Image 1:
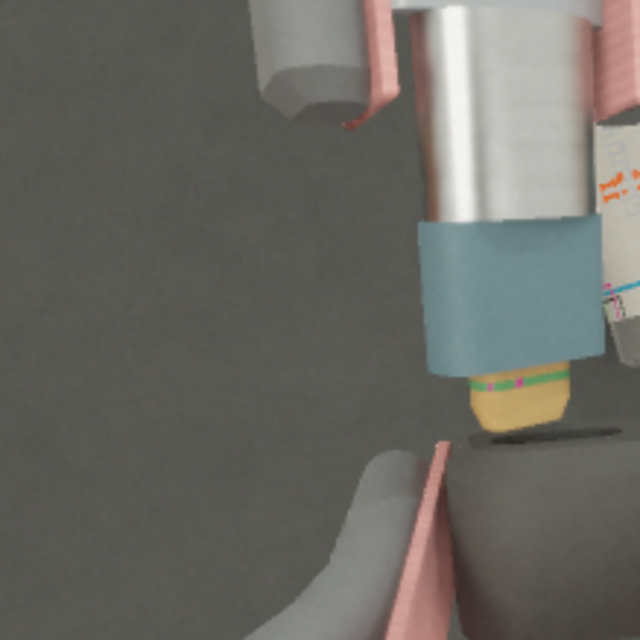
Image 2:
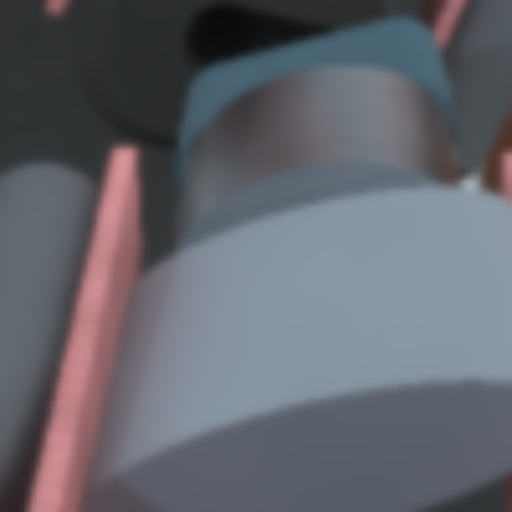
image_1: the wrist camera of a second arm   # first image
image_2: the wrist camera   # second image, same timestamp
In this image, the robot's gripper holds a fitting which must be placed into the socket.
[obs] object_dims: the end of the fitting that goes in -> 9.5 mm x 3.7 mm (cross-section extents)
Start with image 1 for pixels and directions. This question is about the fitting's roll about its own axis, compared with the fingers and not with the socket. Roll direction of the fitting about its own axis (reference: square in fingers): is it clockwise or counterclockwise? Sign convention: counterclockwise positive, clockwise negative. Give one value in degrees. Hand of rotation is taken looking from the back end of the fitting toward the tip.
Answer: 16
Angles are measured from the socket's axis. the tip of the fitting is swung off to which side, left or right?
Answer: left
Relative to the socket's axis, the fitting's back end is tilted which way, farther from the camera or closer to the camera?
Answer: Closer
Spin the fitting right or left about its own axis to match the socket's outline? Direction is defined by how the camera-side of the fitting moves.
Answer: Left
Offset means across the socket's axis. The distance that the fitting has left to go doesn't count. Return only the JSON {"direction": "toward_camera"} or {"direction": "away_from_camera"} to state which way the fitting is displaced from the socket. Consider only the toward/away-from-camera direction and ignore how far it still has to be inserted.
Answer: {"direction": "toward_camera"}
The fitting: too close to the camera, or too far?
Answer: Too close
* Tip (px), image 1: (522, 422)
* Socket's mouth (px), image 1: (556, 435)
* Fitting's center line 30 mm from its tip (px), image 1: (504, 49)
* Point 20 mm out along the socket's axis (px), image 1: (539, 202)
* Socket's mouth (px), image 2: (269, 55)
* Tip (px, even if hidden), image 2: (315, 62)
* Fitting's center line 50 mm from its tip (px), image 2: (320, 444)
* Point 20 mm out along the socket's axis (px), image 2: (258, 195)
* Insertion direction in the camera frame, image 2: [0.02, -0.50, 0.87]
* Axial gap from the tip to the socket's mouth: 2 mm
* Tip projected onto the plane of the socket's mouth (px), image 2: (315, 52)
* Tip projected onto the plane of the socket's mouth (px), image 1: (524, 440)
